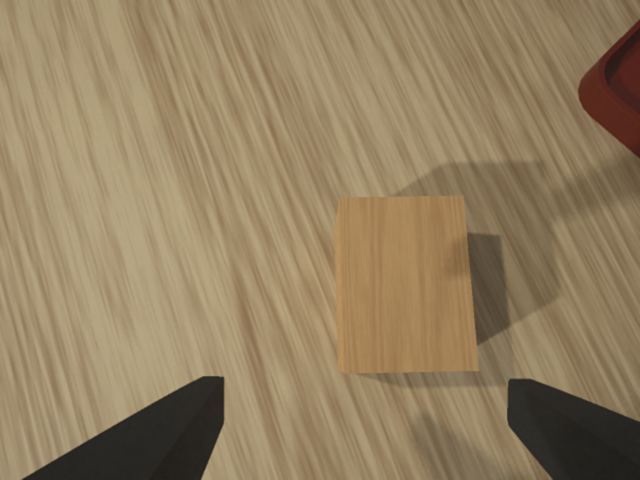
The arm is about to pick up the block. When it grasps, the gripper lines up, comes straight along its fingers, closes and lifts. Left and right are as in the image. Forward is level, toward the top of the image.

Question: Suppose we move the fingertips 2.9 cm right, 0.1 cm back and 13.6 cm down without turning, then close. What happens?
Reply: A finger catches its edge, and pushes it aside.

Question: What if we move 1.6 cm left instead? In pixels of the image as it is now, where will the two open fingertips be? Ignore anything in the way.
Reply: (167, 398) and (451, 400)

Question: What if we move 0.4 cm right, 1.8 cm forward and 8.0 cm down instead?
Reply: (267, 342) and (446, 343)
